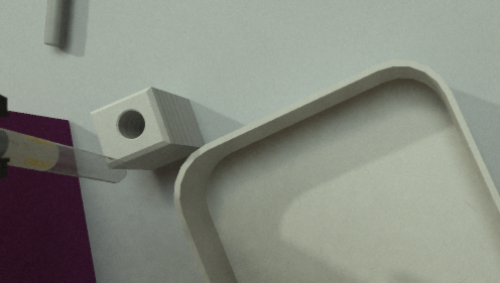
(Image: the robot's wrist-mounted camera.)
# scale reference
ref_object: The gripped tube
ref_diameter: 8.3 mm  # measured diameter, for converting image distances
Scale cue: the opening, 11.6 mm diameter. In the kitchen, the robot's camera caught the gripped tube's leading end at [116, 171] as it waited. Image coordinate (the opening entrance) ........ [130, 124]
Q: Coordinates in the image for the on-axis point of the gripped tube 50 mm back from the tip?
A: [1, 146]
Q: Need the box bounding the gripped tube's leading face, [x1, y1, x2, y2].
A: [105, 160, 127, 182]
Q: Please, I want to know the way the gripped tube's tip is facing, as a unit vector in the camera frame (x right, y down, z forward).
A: [0.03, 0.14, 0.99]
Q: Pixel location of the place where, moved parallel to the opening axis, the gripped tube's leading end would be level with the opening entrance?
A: [158, 172]
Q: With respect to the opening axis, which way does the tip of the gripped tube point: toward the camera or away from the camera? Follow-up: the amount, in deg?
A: away, 4 degrees
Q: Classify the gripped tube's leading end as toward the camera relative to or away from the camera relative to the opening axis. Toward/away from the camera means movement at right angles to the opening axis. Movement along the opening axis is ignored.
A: toward
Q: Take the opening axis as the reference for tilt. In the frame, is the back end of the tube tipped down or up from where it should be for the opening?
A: up
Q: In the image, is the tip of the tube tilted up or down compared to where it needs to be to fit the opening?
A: down
